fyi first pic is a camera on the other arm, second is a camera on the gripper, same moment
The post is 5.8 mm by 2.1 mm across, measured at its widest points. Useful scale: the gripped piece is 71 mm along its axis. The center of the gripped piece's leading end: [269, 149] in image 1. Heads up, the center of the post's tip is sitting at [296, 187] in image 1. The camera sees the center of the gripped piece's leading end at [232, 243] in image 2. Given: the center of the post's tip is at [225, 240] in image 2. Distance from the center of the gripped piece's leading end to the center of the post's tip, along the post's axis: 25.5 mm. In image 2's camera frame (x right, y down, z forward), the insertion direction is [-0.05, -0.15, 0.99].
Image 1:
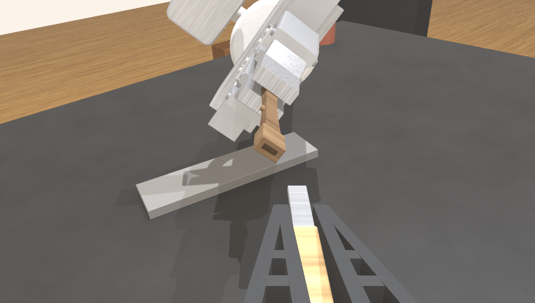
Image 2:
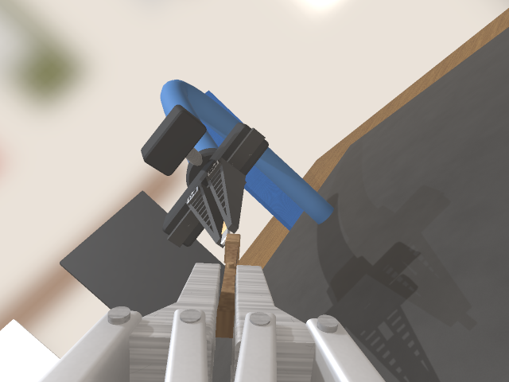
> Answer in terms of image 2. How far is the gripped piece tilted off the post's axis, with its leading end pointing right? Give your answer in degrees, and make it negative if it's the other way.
0.8
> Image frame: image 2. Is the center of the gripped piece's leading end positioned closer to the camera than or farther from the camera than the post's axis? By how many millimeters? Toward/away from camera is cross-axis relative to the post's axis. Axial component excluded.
6.5 mm closer
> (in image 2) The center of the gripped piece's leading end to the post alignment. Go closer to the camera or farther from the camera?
Farther
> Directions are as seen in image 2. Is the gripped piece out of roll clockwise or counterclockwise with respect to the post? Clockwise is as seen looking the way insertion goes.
Counterclockwise
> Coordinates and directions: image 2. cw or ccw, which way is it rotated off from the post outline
ccw
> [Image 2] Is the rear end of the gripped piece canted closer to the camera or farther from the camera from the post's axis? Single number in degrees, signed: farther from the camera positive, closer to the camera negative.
1.4
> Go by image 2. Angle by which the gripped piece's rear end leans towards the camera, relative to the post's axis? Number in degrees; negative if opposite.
-1.4
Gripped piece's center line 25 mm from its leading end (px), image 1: [269, 123]
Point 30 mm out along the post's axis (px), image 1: [289, 144]
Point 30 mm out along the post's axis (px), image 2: [222, 259]
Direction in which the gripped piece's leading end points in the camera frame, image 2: [-0.03, -0.17, 0.99]
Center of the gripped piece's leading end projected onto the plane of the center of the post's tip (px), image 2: [233, 230]
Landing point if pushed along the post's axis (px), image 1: [272, 187]
